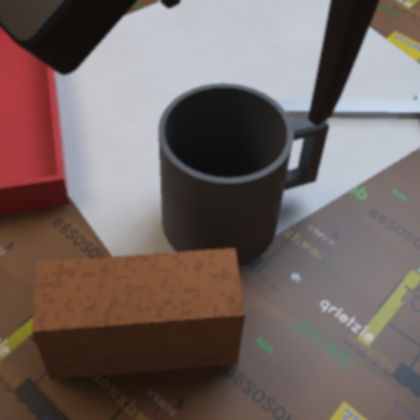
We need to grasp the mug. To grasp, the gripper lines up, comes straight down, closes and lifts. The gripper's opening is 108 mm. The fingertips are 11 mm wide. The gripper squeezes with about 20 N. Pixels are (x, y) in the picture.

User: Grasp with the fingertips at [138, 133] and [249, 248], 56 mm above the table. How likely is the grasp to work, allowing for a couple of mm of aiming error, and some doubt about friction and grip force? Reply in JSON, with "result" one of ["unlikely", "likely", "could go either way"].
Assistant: {"result": "could go either way"}
